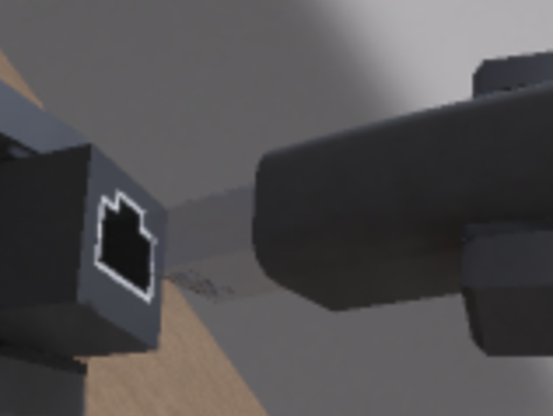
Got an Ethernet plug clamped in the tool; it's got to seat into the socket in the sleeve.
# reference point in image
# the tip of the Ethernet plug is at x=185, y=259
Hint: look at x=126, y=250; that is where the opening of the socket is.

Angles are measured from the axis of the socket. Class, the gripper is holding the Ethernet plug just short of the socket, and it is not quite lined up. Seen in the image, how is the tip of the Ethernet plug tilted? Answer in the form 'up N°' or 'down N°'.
down 5°
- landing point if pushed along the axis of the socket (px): x=107, y=270
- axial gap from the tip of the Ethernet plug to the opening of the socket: 9.6 mm
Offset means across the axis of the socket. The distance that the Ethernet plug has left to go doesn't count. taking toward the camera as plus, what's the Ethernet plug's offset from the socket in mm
+5.3 mm
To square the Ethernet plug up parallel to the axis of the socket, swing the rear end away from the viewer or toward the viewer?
away
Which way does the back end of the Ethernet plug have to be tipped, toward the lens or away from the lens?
Away from the lens
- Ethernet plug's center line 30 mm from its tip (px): x=438, y=205
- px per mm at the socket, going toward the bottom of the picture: 8.5
